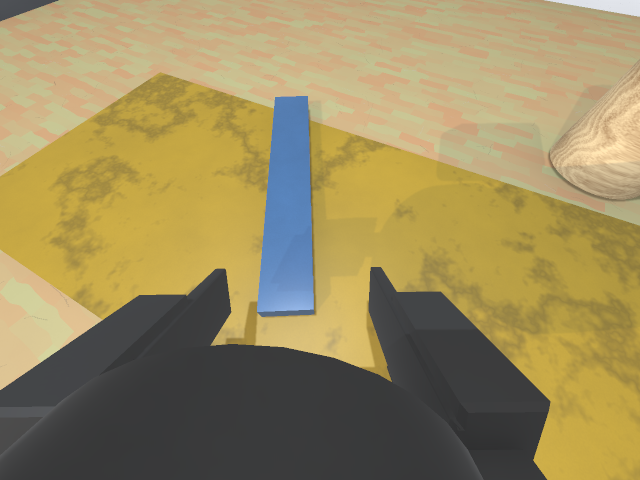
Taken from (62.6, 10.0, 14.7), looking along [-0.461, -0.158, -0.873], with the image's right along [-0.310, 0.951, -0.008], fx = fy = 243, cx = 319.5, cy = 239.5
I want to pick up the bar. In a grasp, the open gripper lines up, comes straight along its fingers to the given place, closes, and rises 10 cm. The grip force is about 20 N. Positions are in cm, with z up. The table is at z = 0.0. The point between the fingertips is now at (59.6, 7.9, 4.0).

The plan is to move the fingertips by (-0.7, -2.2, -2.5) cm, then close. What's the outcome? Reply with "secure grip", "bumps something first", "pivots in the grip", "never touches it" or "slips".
secure grip

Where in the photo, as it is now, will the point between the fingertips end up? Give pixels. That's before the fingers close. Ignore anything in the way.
(271, 279)
